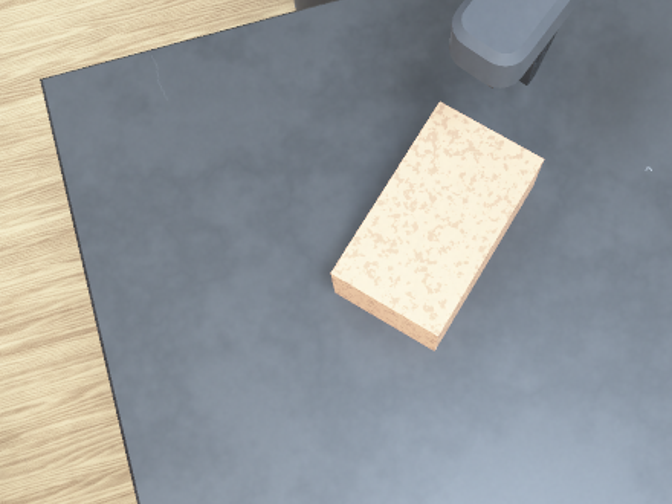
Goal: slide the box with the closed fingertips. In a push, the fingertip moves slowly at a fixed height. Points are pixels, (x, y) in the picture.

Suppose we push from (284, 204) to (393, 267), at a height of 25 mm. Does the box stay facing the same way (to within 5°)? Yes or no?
No
